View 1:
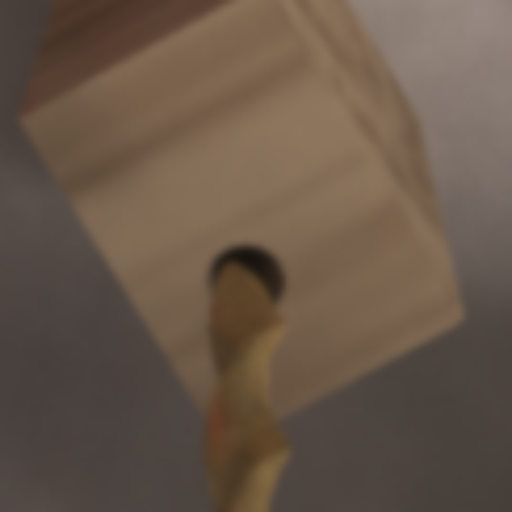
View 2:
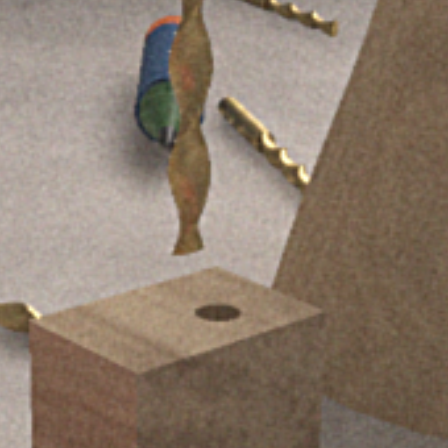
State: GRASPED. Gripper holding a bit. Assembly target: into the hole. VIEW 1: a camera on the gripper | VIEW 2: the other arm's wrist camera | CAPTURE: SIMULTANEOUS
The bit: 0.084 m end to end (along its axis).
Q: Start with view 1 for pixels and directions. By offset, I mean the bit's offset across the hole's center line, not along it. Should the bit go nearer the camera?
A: No

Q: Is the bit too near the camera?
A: Yes

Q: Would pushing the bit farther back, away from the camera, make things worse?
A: No
